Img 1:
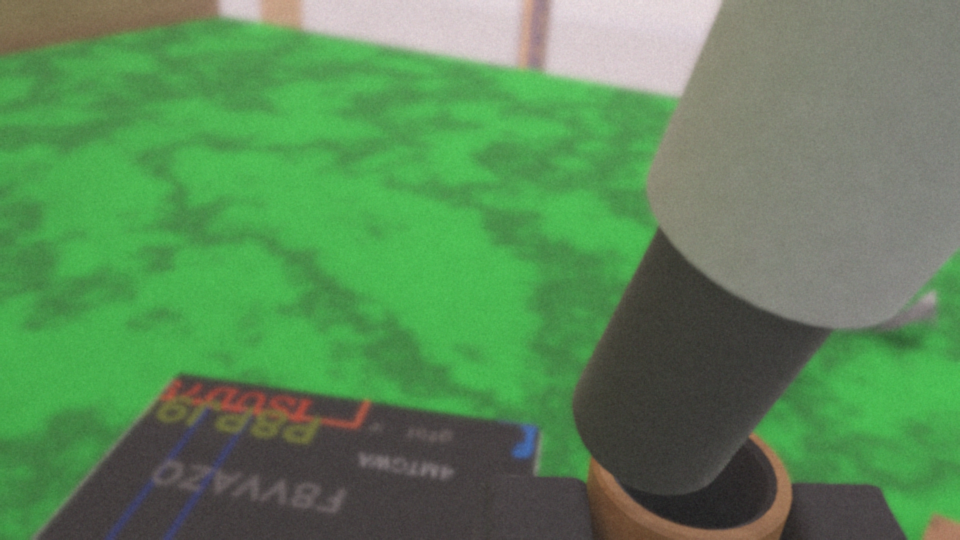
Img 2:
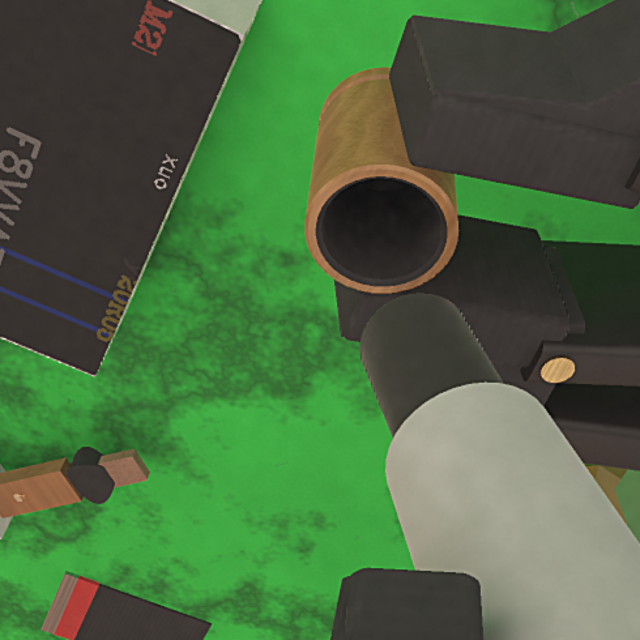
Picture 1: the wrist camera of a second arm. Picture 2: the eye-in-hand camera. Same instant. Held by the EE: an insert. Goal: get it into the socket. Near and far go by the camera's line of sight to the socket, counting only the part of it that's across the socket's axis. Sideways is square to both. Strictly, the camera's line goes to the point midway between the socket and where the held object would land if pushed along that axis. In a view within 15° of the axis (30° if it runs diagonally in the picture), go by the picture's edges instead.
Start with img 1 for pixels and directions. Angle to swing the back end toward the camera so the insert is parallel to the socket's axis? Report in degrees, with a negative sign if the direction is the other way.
-8
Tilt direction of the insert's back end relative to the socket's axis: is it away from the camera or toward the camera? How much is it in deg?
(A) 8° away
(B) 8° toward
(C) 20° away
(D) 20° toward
B
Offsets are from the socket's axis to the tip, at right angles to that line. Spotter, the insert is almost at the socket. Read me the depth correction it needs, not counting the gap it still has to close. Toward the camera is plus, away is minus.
-7.9 mm
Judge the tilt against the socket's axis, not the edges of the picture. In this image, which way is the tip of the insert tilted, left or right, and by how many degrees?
Left, 14 degrees
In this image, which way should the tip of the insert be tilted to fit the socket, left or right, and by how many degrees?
Right, 14 degrees
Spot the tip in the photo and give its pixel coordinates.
(646, 426)
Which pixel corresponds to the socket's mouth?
(690, 464)
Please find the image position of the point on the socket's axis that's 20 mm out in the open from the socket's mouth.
(739, 276)
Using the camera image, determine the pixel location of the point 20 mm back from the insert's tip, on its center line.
(766, 240)
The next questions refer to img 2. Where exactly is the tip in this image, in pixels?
(412, 339)
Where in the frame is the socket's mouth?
(381, 233)
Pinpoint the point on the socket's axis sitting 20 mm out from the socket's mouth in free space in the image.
(377, 342)
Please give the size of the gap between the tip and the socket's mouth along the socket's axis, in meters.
0.0094 m
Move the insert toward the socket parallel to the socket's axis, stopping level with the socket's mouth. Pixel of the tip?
(412, 290)
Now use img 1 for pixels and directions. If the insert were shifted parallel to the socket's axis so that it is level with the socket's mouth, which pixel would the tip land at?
(627, 511)
